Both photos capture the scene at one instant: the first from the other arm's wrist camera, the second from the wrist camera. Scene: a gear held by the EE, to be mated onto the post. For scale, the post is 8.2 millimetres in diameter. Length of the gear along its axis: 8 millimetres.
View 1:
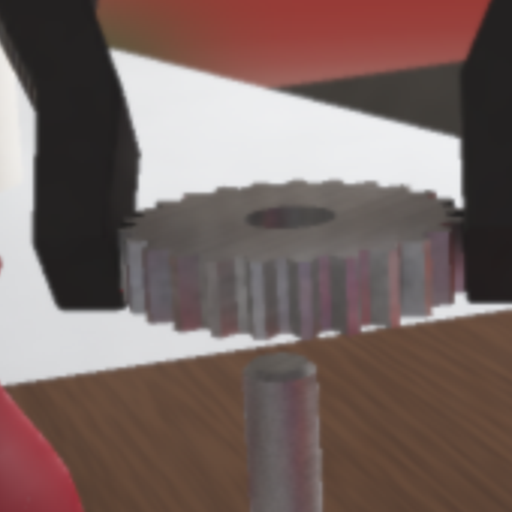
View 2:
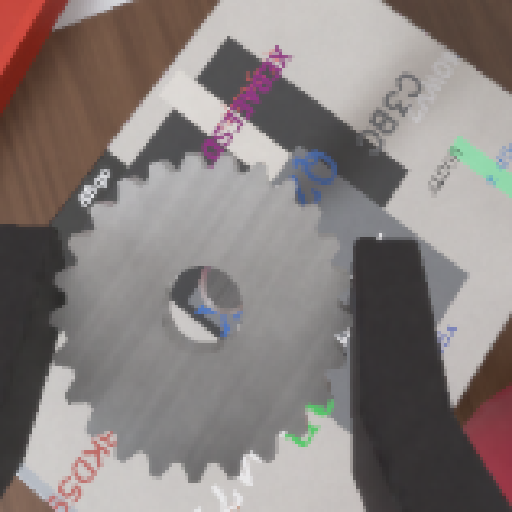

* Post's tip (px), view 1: (278, 362)
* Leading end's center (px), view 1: (293, 287)
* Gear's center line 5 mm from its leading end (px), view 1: (290, 243)
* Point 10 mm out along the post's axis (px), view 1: (274, 275)
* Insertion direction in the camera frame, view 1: [0.07, 0.97, 0.24]
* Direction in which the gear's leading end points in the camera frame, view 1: [0.07, 0.97, 0.24]
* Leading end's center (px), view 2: (208, 300)
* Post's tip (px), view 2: (228, 284)
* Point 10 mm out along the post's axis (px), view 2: (221, 294)
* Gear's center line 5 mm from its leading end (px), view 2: (204, 306)
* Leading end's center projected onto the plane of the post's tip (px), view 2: (214, 291)
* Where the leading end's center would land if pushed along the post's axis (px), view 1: (296, 359)

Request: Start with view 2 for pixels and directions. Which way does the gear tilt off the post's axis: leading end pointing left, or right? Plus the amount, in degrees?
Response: 0°

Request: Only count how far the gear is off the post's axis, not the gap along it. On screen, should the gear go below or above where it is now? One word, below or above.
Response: above

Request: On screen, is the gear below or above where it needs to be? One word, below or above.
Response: below

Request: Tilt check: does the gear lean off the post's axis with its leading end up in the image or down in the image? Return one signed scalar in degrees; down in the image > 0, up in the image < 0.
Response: 0
